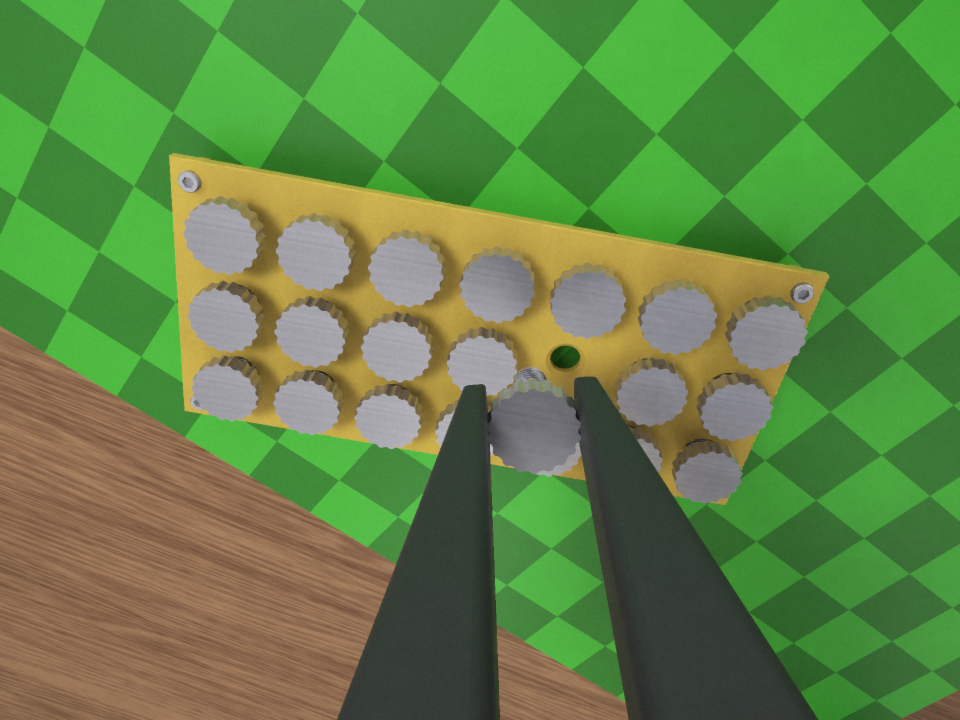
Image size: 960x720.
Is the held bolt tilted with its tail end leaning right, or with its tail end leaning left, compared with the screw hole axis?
right
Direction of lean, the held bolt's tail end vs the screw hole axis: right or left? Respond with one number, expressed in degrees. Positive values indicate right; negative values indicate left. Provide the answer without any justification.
2.2
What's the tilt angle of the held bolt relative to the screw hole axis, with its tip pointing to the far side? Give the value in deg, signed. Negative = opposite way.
8.9
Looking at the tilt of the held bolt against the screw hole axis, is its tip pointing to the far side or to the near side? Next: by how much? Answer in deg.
far side, 8.9 degrees
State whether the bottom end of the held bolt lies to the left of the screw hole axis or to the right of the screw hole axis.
left
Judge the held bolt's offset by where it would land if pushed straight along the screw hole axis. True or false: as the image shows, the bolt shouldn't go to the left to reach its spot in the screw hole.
True
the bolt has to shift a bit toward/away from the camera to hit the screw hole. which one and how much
away, 13.6 mm
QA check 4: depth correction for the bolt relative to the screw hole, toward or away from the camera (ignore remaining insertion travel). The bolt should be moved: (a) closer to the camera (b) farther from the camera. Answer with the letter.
b
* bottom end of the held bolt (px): (530, 381)
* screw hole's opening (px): (565, 361)
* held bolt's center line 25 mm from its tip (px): (533, 429)
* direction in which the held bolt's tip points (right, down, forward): [0.04, -0.36, 0.93]
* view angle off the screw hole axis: 30.0 degrees
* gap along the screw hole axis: 32.8 mm
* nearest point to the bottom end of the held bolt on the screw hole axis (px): (570, 427)
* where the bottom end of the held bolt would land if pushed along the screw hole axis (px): (530, 320)
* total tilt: 9.1 degrees
